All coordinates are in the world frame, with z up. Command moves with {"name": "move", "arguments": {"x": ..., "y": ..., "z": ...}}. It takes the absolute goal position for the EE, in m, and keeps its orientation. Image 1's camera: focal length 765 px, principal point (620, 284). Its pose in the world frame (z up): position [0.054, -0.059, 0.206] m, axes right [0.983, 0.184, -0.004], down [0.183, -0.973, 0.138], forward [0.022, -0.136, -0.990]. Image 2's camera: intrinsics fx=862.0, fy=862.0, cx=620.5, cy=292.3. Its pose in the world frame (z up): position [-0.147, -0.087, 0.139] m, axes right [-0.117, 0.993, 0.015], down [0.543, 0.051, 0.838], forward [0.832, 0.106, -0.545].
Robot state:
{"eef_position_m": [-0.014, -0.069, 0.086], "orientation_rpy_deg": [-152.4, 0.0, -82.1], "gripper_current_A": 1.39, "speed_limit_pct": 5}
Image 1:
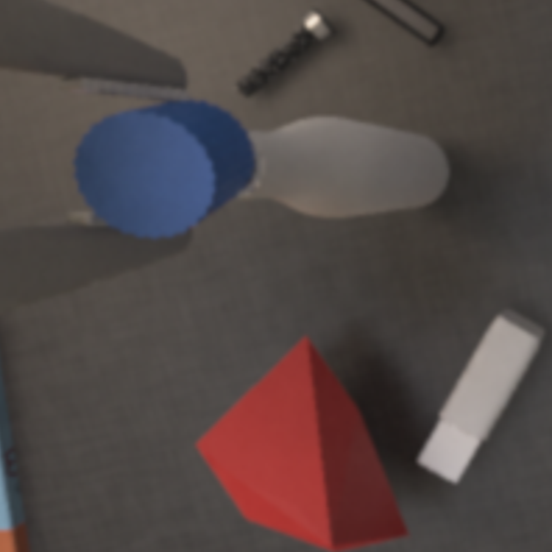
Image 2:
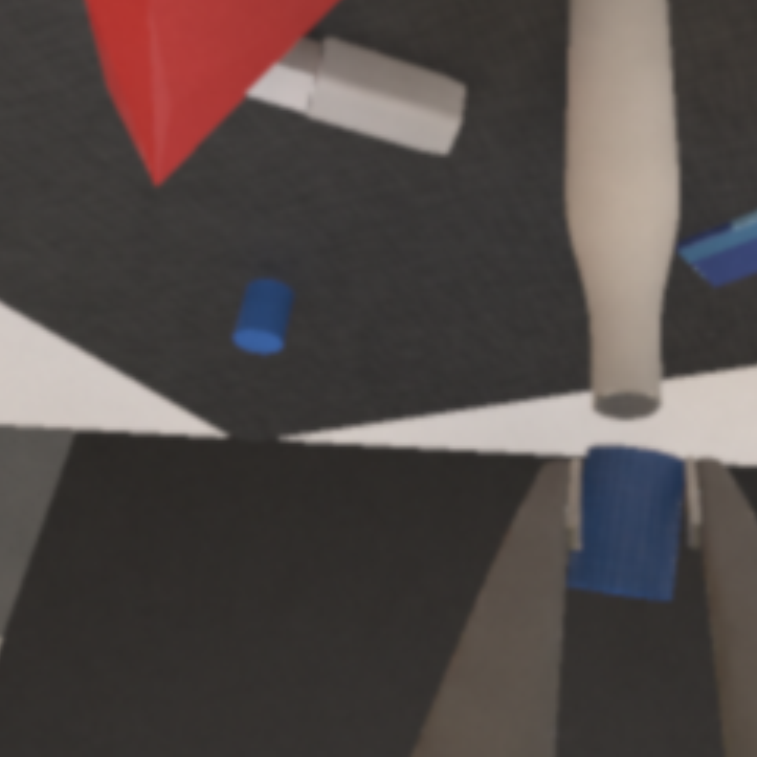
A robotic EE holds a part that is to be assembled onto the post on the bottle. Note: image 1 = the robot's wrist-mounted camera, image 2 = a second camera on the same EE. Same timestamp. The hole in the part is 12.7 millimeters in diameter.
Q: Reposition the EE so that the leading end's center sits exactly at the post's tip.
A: {"name": "move", "arguments": {"x": -0.014, "y": -0.070, "z": 0.077}}
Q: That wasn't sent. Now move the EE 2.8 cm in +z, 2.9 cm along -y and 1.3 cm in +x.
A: {"name": "move", "arguments": {"x": -0.001, "y": -0.098, "z": 0.114}}
